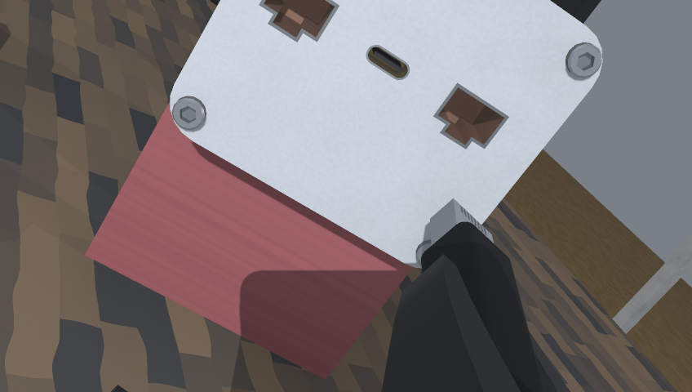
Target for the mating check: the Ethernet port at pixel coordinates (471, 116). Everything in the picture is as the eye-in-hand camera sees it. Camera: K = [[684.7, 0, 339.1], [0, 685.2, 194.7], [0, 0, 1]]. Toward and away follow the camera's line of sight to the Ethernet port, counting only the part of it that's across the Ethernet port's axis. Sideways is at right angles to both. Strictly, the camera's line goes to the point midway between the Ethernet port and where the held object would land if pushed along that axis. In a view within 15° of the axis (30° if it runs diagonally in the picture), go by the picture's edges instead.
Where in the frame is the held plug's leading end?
(460, 225)
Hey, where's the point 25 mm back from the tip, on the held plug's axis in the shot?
(469, 287)
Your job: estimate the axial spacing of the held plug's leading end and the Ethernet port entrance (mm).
9 mm
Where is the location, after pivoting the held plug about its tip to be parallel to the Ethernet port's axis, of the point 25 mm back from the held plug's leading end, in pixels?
(482, 288)
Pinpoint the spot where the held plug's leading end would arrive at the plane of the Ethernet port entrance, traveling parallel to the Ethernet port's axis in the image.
(454, 207)
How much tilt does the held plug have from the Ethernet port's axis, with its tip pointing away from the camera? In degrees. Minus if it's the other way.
3
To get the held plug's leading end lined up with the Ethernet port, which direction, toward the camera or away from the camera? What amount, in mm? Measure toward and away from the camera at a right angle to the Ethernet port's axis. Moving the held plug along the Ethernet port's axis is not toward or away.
Toward, 18 mm
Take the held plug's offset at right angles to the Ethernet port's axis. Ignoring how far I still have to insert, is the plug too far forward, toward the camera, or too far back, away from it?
It's too far back.
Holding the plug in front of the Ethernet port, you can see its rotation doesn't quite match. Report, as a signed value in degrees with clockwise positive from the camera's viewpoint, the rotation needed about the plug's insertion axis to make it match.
-10 degrees
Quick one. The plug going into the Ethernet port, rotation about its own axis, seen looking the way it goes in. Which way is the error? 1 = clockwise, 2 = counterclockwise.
1
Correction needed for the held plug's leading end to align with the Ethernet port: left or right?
Right
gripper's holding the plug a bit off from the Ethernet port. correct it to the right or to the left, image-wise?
to the right
